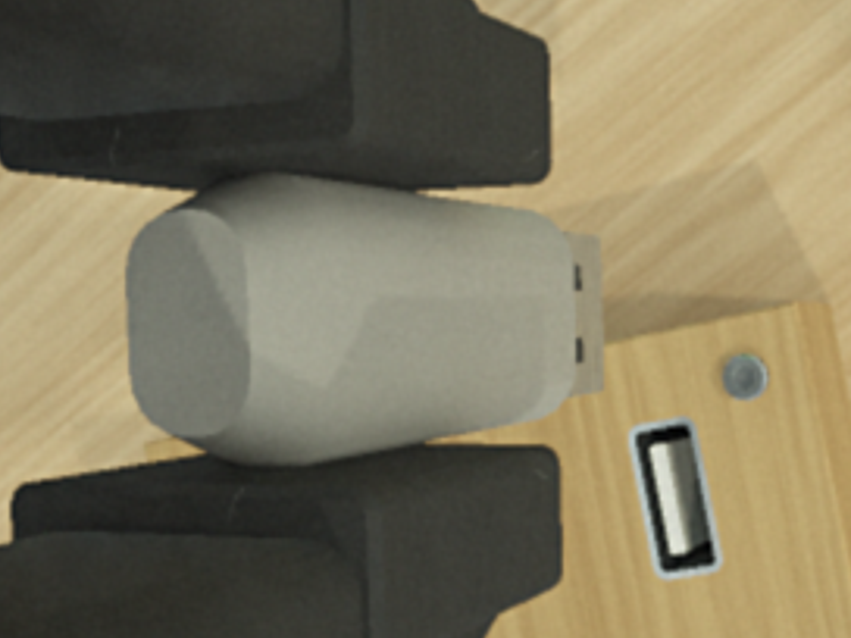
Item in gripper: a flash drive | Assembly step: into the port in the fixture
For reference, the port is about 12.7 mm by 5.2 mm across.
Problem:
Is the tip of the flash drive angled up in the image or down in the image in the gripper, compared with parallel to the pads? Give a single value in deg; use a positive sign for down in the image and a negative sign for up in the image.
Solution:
0
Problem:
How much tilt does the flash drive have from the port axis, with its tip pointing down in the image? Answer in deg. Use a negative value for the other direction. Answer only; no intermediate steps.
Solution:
-1
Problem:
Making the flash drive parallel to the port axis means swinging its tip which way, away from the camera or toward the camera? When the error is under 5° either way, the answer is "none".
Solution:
none
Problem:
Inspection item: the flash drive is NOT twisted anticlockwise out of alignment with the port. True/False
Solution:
True
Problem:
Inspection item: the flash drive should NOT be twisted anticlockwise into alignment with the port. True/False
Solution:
False
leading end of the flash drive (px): (576, 314)
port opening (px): (675, 498)
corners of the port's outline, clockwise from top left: (633, 432), (688, 421), (717, 565), (661, 574)
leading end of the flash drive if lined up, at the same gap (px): (612, 522)
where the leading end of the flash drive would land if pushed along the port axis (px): (643, 315)
